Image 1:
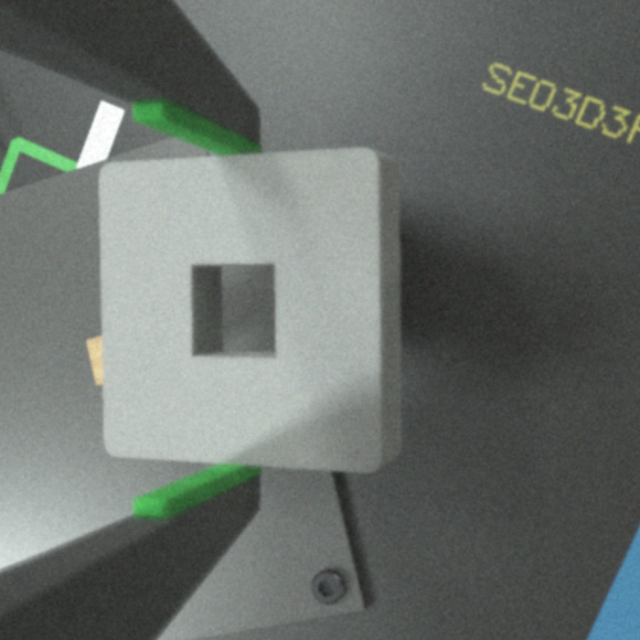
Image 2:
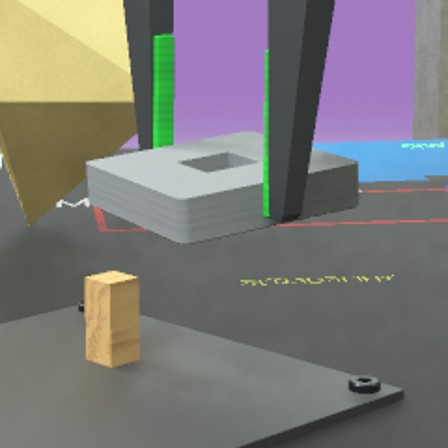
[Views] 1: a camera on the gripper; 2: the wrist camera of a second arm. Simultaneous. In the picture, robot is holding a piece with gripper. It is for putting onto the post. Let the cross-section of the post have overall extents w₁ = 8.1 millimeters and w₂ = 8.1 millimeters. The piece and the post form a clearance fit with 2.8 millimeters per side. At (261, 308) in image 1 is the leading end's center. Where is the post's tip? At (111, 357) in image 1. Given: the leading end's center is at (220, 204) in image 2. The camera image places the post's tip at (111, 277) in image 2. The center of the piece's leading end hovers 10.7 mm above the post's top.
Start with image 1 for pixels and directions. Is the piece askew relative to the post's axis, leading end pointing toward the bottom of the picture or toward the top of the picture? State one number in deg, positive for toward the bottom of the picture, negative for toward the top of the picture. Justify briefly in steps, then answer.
Leading end at (261, 308)
10 mm back along its center line: (232, 310)
If it were straight, that would be at (237, 308)
The difference has a component of 1.7 px toward the bottom of the picture
At about 6.88 px/mm, that's 1.7 / 6.88 = 0.2 mm
Its rear end leans asin(0.2 / 10) = 1° that way, so its leading end points toward the top of the picture
So: -1
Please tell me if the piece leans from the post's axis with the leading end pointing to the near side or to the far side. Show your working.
If it were straight, the piece would be seen about 21° from end-on
It's seen about 25° from end-on
Its rear end leans 25 - 21 = 4° to the far side, so its leading end points to the near side
So: near side
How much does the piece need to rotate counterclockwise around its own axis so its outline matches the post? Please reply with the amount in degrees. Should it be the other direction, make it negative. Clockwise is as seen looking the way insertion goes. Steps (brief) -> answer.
Across its leading end, its midline runs from (259, 162) to (263, 452)
Matched to the post, that would run from (227, 168) to (296, 450)
So it's rolled about 14° clockwise
So: +14
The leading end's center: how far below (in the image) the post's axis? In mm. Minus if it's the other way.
-6.4
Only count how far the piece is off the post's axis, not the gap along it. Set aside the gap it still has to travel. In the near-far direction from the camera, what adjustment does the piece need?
Move it farther from the camera.
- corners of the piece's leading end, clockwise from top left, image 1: (133, 169), (399, 154), (402, 460), (138, 445)
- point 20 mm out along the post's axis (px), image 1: (47, 364)
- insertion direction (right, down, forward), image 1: [0.28, -0.01, 0.96]
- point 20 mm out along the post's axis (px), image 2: (109, 184)
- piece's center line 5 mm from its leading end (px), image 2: (219, 183)
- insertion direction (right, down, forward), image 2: [0.03, 0.98, 0.20]
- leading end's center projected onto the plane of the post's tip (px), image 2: (220, 251)
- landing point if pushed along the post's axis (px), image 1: (284, 308)
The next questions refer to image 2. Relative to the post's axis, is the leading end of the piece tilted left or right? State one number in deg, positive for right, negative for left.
+3
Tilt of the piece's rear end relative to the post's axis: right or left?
left
